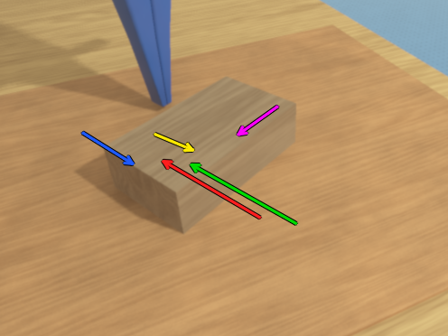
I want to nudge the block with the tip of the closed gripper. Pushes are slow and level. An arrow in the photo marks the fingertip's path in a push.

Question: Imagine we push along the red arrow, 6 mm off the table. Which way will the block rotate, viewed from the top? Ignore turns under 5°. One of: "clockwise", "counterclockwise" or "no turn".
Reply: clockwise
